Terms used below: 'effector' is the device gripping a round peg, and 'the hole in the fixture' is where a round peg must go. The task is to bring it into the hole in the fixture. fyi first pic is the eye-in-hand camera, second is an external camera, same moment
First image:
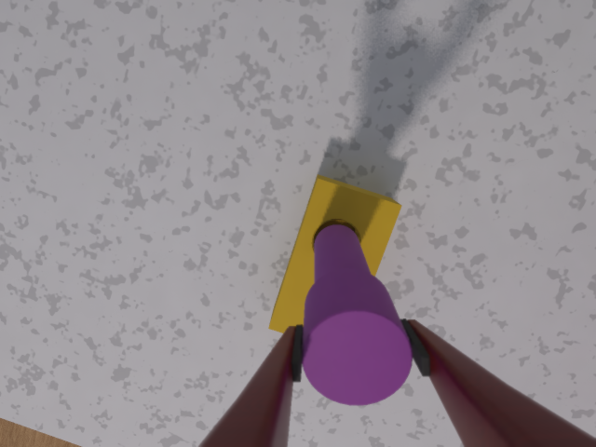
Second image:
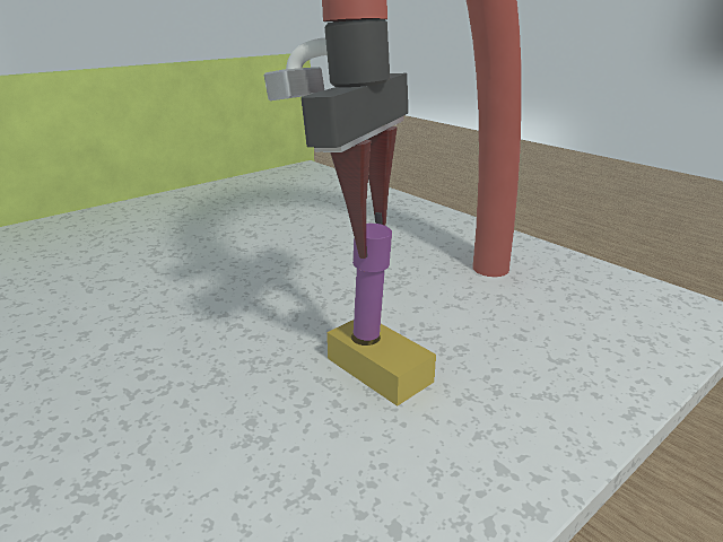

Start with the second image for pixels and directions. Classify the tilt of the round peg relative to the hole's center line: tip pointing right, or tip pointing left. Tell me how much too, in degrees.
left, 3 deg
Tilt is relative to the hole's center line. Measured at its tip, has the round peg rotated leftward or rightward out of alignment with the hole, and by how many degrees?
Leftward, 3°
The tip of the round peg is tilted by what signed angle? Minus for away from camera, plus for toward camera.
-2°
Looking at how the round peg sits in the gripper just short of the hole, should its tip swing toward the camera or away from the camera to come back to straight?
Its tip should swing 2° toward the camera.
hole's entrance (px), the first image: (336, 242)
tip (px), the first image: (336, 246)
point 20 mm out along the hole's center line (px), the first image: (338, 251)
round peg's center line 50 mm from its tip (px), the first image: (342, 278)
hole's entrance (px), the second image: (365, 337)
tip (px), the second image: (366, 332)
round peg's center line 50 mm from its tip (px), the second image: (369, 291)
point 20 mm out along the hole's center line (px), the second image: (365, 320)
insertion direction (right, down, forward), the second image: [0.00, 0.89, 0.45]
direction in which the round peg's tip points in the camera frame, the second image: [-0.05, 0.88, 0.47]
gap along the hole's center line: 5.9 mm
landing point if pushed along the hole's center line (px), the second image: (366, 337)
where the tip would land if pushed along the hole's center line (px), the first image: (336, 243)
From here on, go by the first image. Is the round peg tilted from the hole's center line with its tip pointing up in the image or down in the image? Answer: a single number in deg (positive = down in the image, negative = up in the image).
-3
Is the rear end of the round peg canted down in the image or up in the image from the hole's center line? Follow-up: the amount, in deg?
down, 3 deg
